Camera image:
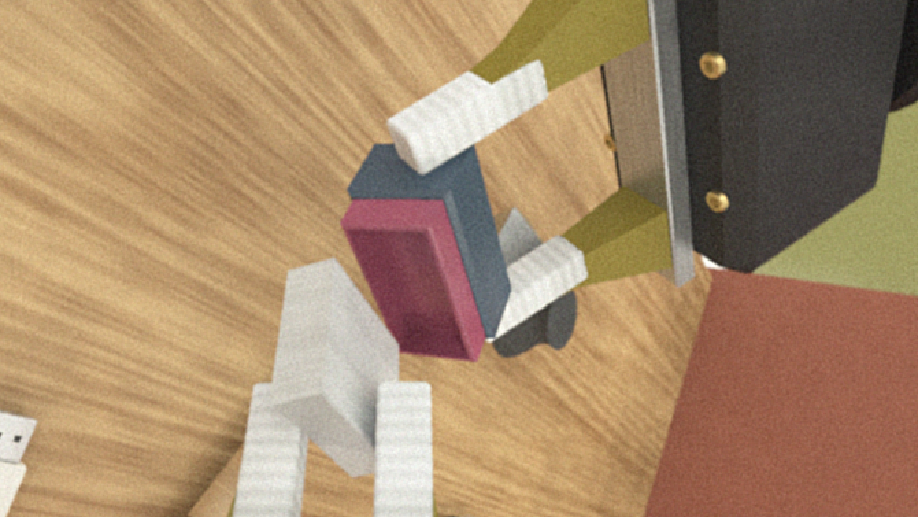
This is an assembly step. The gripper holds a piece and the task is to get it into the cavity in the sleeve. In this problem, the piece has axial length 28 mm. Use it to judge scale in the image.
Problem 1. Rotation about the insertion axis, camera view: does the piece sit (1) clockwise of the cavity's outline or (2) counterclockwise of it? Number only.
2

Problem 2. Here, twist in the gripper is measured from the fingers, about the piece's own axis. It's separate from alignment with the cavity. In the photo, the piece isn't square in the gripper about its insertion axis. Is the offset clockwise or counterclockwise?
Counterclockwise

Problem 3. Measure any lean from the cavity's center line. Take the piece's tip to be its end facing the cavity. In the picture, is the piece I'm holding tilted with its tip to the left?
Yes

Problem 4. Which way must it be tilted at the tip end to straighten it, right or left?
right
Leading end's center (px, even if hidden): (347,308)
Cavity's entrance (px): (411,298)
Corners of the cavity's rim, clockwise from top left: (346,229), (425,231), (469,359), (401,351)
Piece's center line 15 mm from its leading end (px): (342,375)
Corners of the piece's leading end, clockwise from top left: (291,269), (333,257), (396,343), (358,352)
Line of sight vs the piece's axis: 52.6°
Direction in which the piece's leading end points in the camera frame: [0.01, -0.76, 0.65]
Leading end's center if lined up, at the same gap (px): (398,327)
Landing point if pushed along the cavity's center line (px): (362,280)
